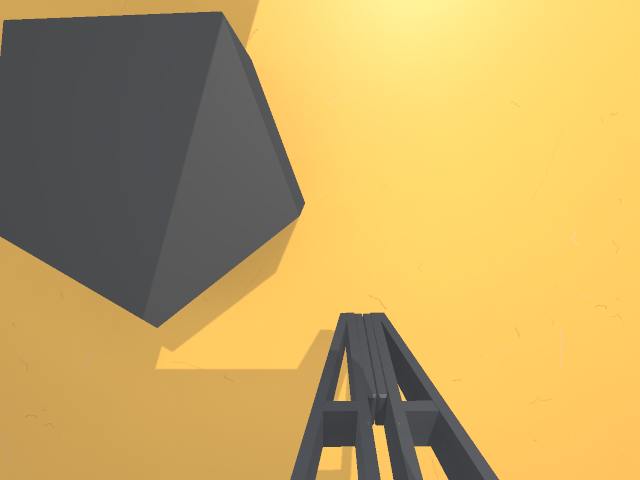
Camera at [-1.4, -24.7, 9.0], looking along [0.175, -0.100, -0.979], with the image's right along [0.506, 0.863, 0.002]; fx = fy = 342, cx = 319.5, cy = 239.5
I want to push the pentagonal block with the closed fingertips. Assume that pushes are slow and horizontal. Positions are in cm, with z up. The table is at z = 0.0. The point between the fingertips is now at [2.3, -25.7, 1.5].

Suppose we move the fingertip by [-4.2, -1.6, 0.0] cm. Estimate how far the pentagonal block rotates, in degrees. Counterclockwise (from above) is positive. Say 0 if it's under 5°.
0
